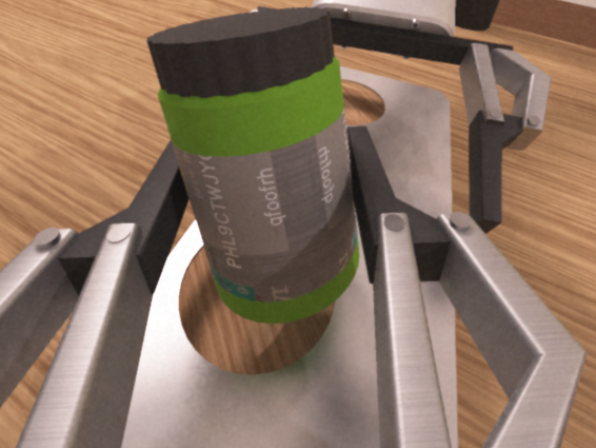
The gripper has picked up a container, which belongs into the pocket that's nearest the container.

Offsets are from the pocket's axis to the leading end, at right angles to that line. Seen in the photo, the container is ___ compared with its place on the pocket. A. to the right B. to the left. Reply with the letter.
A

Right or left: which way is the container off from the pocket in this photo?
It's off to the right.

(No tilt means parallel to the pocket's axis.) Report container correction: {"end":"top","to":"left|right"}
{"end":"top","to":"right"}

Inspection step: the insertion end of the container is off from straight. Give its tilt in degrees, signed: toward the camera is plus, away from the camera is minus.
13°

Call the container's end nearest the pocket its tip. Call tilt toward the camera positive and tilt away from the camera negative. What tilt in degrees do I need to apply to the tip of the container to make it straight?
-13°

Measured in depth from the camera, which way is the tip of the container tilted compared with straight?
Toward the camera
